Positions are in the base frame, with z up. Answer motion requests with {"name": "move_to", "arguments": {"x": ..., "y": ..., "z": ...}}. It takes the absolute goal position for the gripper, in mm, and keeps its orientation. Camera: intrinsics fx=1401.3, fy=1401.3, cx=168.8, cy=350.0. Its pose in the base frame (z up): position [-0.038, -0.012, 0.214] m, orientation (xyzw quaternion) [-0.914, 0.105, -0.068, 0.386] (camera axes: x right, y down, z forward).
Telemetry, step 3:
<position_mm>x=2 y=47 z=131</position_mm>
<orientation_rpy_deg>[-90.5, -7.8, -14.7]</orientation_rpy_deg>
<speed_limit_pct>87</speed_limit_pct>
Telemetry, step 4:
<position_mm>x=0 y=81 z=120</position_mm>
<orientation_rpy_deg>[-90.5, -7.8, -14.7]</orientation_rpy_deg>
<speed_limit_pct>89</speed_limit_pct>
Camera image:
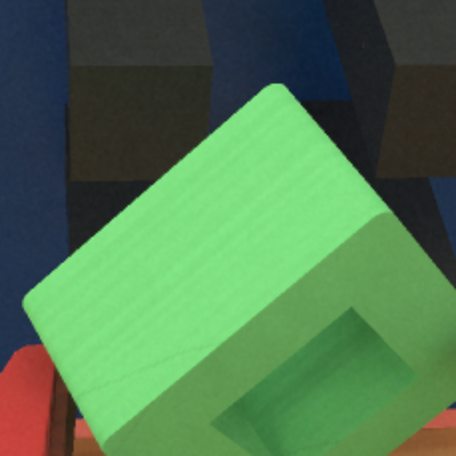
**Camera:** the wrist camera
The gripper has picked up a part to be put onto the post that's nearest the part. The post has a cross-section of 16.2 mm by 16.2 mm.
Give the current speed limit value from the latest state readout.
89%
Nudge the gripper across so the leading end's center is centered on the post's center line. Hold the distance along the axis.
{"name": "move_to", "arguments": {"x": -7, "y": 82, "z": 118}}
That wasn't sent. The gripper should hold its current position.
{"name": "move_to", "arguments": {"x": 0, "y": 81, "z": 120}}
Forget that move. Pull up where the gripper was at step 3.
x=2 y=47 z=131
